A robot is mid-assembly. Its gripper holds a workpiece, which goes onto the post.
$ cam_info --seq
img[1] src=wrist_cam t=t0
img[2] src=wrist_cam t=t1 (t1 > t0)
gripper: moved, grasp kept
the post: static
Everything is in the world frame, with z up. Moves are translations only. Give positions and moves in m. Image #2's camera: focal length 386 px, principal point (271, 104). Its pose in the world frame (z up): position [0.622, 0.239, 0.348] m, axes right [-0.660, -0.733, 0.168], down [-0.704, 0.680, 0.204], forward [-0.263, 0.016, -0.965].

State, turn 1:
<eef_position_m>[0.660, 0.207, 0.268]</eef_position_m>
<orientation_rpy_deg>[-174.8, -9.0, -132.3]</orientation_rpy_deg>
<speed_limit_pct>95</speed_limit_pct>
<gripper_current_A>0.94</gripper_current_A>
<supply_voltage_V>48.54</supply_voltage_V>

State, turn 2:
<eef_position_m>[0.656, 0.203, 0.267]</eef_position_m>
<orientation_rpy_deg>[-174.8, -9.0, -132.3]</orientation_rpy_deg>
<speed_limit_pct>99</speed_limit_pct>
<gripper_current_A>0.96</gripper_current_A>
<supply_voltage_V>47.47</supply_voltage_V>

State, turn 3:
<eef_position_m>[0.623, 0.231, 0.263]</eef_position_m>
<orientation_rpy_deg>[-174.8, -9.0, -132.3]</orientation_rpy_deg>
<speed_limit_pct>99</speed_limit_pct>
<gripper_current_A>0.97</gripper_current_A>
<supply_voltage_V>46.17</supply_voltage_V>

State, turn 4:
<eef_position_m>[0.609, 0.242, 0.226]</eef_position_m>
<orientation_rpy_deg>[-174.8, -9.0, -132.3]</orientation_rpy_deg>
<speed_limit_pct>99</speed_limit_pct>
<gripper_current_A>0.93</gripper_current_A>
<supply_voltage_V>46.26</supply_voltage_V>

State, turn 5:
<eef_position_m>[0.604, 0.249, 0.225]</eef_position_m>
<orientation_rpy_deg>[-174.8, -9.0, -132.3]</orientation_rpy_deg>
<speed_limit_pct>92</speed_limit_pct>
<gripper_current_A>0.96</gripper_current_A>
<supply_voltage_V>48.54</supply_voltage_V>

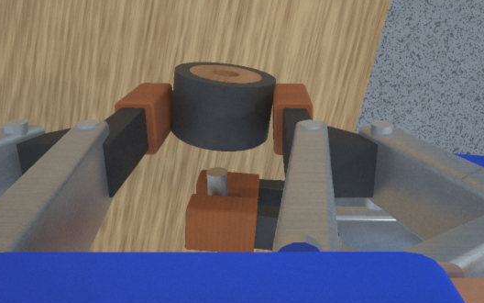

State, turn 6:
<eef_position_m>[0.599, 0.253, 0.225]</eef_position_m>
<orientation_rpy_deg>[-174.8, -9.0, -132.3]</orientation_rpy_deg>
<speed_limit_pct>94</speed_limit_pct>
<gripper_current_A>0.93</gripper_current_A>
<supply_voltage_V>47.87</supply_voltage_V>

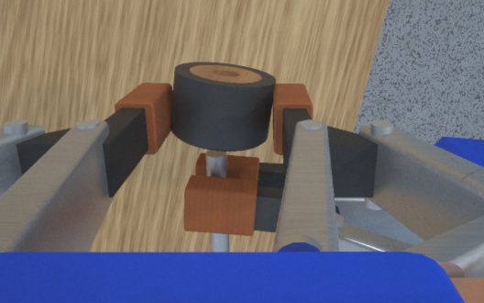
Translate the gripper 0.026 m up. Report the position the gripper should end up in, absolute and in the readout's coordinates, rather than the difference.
[0.599, 0.253, 0.251]
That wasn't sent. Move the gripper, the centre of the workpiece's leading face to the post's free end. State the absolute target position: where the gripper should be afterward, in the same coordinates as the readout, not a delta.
[0.595, 0.259, 0.225]
